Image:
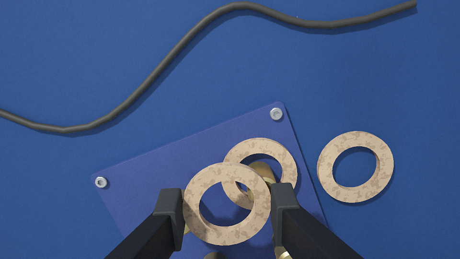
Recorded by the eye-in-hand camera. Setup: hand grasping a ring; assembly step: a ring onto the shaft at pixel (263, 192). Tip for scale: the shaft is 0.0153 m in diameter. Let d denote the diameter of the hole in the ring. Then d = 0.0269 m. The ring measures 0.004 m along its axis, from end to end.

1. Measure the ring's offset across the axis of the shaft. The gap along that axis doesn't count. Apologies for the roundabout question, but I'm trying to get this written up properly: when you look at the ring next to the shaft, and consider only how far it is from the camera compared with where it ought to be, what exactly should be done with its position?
Move it closer to the camera
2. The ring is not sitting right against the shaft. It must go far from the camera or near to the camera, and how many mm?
Near to the camera, by 1.2 mm.
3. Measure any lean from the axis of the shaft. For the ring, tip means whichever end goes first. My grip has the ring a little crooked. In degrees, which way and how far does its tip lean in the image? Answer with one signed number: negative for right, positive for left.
6°
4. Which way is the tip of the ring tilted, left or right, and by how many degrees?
Left, 6 degrees
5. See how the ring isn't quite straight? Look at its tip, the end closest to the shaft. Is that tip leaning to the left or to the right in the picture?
Left
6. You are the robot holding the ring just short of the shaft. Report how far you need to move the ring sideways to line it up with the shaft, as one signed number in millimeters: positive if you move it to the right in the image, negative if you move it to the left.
+18.1 mm
